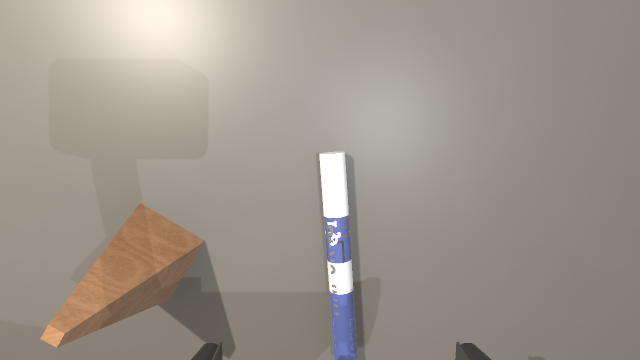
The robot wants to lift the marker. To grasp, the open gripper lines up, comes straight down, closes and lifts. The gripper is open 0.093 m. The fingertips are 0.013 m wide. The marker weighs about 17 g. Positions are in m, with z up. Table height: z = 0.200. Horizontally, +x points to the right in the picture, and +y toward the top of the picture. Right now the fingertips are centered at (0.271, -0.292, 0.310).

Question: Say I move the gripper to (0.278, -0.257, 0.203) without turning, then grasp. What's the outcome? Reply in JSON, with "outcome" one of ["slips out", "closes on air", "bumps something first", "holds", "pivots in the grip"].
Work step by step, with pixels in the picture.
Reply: Open fingertips: (268, 210) and (410, 211)
Their height above the table: 0.003 m
Way in: clear.
The fingers overlap it by 0.013 m from their tips.
Width at the pads: 0.016 m
Once gripped, the pads press on it head-on.
Weight: about 17 g
Center of mass: (339, 258), 0.030 m horizontally from the middle of where it's gripped
The pads can hold that.
Answer: {"outcome": "holds"}
